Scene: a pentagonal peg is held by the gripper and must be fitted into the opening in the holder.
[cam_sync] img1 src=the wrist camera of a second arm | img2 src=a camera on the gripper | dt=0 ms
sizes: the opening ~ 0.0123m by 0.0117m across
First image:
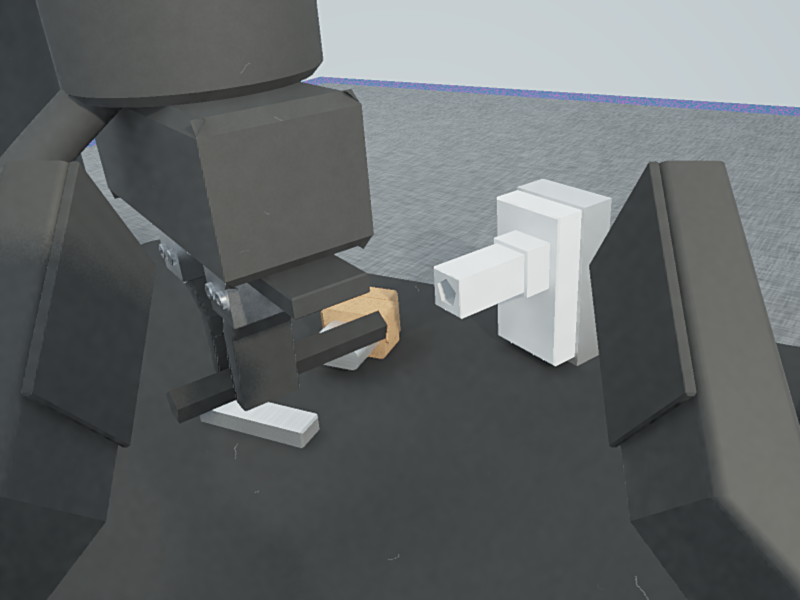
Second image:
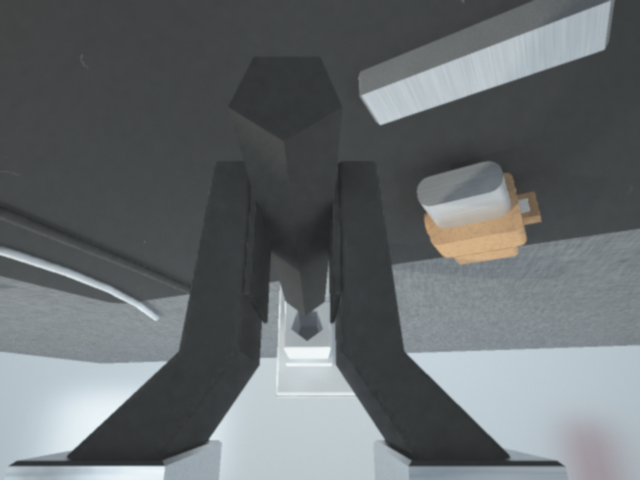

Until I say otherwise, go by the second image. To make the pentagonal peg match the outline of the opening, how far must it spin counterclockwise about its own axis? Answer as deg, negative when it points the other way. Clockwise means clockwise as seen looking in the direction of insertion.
0
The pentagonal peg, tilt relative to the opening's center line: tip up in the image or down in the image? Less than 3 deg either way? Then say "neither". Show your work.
Tip at [305, 295]
50 mm back along its center line: [298, 226]
If it were straight, that would be at [298, 226]
The difference has a component of 0.0 px down in the image
At about 4.95 px/mm, that's 0.0 / 4.95 = 0.0 mm
Its tail end leans asin(0.0 / 50) = 0° that way
So: neither
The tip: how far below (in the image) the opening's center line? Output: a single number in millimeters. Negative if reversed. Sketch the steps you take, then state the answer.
Tip at [305, 295], opening at [307, 323]
Gap along the axis ≈ 34.0 mm
Pushed straight in, it lands at [307, 318]
Its miss has a component of 5.6 px up in the image
Scale that way ≈ 2.65 px/mm
Offset = 5.6 / 2.65 = 2.1 mm
So: -2.1
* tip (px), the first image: [379, 324]
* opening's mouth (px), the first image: [446, 292]
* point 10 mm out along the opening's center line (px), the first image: [427, 300]
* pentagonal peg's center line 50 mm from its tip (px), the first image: [264, 369]
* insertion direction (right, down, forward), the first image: [0.81, -0.31, 0.49]
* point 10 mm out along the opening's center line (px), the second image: [306, 318]
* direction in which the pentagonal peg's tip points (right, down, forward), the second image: [0.00, 0.38, 0.92]
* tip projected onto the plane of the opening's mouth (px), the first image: [446, 297]
